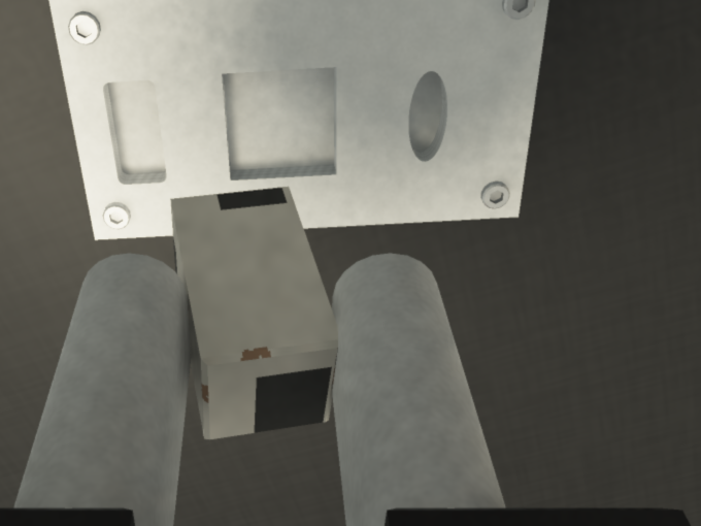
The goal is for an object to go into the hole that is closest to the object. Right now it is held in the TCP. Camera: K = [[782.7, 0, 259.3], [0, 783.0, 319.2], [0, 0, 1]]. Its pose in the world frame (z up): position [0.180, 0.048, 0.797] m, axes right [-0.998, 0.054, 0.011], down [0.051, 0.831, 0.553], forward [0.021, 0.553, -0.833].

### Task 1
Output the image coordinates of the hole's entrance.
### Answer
(281, 126)
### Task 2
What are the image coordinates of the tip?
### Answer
(229, 233)
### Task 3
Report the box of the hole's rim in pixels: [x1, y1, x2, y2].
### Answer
[221, 67, 336, 180]
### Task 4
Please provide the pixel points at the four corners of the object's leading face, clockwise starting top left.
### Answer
(174, 198), (282, 187), (277, 265), (180, 276)
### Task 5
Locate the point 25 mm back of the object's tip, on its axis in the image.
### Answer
(265, 376)
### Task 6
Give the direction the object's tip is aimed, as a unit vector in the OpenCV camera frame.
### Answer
[-0.20, -0.74, 0.65]
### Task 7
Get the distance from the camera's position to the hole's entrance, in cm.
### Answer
15.4 cm
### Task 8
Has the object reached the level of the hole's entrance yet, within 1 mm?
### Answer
No
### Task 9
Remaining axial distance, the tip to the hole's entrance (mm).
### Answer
49.0 mm
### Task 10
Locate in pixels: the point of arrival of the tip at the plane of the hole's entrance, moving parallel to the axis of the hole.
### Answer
(234, 114)
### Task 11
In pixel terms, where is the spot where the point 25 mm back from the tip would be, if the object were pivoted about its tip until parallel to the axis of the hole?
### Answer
(224, 338)
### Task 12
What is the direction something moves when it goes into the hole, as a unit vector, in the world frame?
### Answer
[0.00, 0.00, -1.00]
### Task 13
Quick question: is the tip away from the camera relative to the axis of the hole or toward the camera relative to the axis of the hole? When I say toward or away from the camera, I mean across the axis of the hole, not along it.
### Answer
Toward
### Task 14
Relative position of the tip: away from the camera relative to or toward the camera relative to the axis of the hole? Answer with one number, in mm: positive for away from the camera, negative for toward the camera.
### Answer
-2.6
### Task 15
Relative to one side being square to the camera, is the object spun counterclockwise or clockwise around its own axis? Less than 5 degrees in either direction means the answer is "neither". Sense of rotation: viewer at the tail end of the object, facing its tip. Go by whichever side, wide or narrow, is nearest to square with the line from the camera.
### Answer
Clockwise
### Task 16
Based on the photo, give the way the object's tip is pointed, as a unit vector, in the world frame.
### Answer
[0.17, -0.27, -0.95]
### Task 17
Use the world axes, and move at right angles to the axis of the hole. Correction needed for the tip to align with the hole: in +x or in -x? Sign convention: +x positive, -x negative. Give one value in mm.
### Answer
-8.7
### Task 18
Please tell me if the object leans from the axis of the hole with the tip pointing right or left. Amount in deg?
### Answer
Left, 10.3 degrees
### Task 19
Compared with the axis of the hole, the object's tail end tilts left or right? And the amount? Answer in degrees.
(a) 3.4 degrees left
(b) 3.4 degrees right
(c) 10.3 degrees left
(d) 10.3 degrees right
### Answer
d
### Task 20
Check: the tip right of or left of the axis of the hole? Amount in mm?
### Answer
Left, 8.8 mm
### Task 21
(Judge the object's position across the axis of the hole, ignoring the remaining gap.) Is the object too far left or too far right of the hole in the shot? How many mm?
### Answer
Left, 8.8 mm
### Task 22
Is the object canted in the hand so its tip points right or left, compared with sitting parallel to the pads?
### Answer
Left
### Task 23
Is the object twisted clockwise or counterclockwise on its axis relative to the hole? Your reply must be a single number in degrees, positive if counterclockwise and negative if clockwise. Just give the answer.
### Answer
-3.2
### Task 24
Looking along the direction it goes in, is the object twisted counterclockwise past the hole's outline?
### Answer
No.
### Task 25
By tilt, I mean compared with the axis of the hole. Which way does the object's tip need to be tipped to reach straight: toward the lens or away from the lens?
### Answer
Away from the lens, by 15.5°.
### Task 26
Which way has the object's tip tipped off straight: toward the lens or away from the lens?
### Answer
Toward the lens, by 15.5°.
